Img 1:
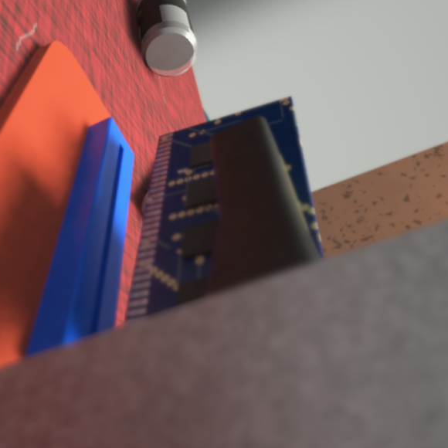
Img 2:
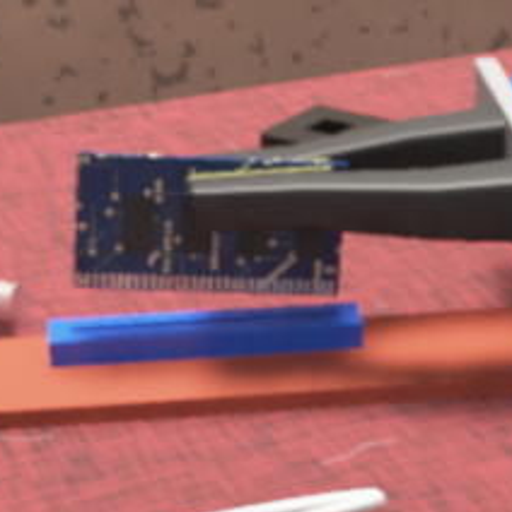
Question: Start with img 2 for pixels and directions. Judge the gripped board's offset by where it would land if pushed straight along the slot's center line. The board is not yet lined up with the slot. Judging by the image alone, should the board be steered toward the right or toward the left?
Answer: Toward the left
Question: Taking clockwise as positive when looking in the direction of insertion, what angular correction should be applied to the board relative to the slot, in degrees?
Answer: 2°
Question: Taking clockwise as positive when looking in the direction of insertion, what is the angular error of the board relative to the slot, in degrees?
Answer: -2°
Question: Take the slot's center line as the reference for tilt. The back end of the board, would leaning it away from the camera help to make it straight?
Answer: No
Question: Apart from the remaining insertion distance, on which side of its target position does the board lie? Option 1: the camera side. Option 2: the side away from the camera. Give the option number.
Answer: 2
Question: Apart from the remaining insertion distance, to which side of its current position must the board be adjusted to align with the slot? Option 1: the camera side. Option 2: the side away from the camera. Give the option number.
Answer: 1
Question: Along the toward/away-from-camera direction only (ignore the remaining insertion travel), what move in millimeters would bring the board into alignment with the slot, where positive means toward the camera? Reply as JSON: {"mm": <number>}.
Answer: {"mm": 3}
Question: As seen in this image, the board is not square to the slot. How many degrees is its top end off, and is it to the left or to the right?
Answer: 6 degrees, to the right
